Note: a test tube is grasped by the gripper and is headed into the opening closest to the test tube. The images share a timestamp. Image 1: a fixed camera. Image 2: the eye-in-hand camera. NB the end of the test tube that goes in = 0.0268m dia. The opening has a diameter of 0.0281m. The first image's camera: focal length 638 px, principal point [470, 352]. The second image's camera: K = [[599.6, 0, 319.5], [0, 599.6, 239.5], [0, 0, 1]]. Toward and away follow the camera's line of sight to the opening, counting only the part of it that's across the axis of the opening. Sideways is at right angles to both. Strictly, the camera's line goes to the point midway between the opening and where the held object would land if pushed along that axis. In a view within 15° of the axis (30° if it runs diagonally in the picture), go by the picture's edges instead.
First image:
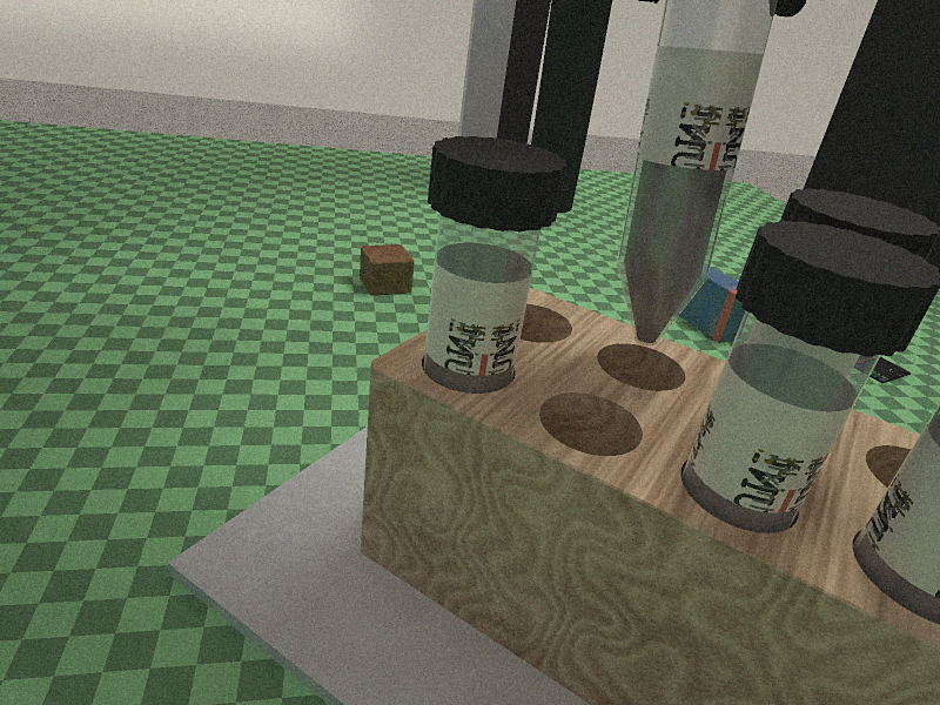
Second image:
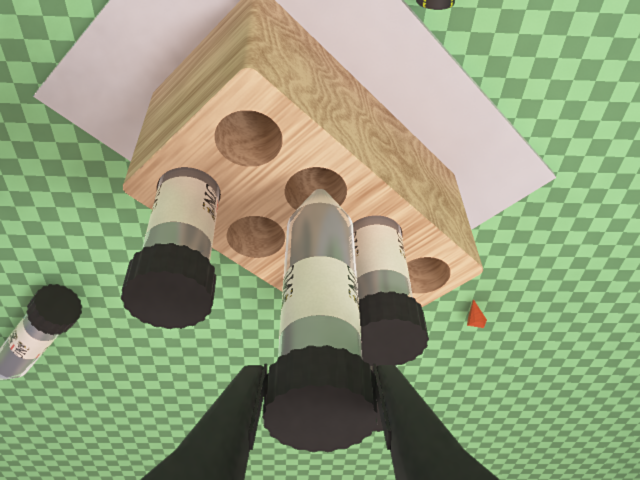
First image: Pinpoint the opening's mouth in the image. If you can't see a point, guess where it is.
[640, 365]
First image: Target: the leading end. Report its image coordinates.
[645, 341]
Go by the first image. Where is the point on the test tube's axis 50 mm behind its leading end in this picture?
[680, 182]
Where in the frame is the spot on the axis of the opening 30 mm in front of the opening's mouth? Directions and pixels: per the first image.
[667, 280]
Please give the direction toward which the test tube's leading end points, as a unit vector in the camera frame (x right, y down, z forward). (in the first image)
[-0.08, 0.90, 0.44]
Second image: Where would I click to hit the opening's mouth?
[315, 192]
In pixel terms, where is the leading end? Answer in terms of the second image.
[320, 195]
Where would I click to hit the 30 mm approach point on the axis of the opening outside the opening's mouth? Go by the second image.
[317, 239]
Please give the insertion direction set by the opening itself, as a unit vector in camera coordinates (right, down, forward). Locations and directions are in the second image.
[-0.03, -0.70, 0.71]
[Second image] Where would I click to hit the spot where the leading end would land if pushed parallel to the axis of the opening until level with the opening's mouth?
[319, 185]
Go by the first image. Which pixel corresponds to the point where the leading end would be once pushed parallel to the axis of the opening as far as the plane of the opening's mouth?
[640, 359]
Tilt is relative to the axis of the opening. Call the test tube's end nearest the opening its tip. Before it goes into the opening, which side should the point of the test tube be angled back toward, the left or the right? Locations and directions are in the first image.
It should be angled back toward the left.
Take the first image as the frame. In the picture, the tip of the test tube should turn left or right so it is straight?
left
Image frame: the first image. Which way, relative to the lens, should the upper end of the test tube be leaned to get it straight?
Toward the lens
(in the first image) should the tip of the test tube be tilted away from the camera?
yes
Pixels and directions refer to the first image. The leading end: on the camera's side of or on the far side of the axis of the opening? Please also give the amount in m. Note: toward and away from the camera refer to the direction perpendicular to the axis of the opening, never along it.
far side, 0.004 m
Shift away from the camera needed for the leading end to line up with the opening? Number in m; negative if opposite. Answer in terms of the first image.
-0.004
